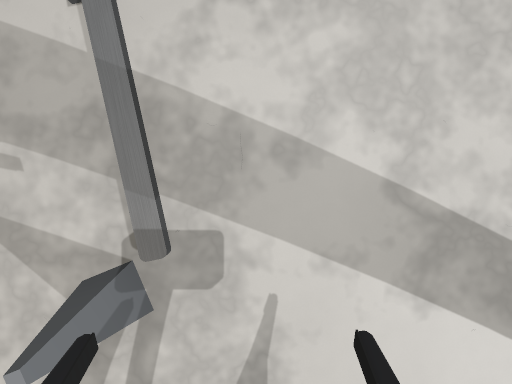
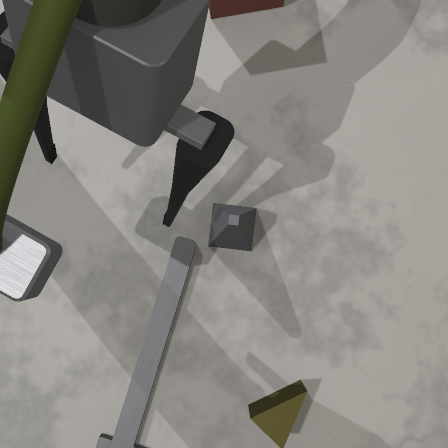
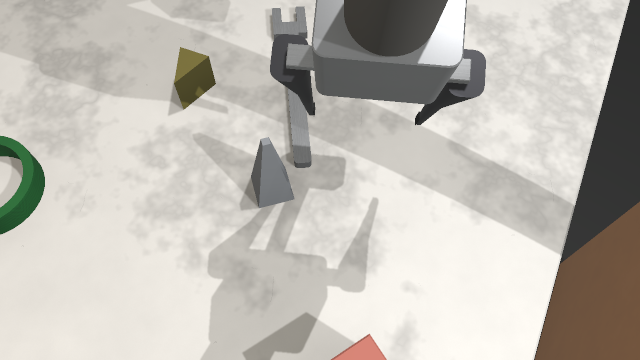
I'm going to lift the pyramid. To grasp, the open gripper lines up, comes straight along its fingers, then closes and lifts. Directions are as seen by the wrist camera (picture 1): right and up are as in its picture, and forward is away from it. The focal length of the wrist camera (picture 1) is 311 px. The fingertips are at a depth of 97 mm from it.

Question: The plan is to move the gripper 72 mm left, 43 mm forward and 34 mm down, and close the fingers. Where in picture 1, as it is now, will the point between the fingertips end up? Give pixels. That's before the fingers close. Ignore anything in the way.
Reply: [73, 370]

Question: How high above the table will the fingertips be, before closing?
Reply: 58 mm

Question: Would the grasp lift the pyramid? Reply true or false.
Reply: false
